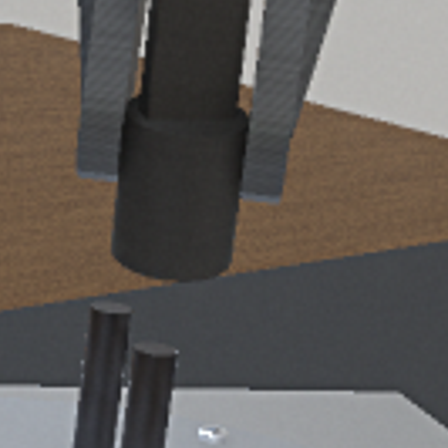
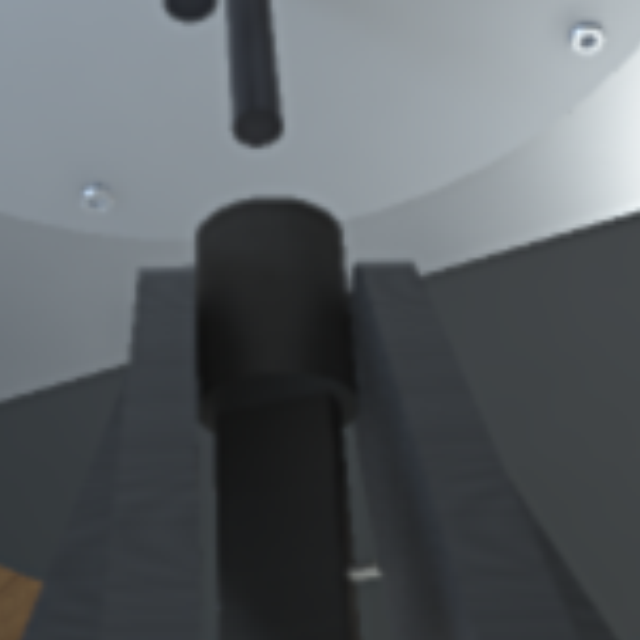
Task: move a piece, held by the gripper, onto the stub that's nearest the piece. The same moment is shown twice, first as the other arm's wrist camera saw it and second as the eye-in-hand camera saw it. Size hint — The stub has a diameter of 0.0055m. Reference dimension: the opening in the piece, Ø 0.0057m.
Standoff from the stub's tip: 12.5 mm
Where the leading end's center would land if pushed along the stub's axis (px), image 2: (261, 151)
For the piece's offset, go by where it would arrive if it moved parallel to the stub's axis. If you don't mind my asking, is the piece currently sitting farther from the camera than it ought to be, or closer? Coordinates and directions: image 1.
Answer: closer
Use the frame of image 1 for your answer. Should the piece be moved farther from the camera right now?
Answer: Yes
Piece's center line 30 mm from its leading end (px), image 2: (284, 538)
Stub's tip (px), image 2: (257, 128)
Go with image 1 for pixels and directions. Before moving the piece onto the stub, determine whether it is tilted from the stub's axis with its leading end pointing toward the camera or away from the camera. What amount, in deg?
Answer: Away, 11.4°
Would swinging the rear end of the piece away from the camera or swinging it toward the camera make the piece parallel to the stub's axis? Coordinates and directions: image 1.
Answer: Away
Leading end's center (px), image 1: (171, 256)
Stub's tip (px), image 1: (155, 348)
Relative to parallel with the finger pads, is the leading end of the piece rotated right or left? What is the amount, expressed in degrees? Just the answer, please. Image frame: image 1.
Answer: Right, 0.6°
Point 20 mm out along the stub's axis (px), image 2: (269, 270)
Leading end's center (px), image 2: (268, 237)
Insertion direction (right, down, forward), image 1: [-0.14, 0.98, 0.17]
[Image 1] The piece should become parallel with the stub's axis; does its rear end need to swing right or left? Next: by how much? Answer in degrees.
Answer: Right, 0.8°
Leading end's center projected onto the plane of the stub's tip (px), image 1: (157, 356)
